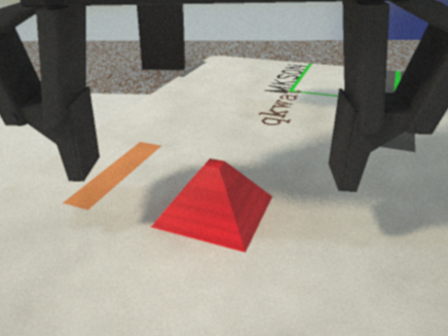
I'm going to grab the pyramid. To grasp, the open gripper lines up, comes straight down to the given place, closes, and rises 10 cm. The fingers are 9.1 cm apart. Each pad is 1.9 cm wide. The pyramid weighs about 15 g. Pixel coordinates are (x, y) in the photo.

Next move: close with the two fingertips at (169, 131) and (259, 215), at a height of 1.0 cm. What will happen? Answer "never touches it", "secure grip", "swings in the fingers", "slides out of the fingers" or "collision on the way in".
slides out of the fingers
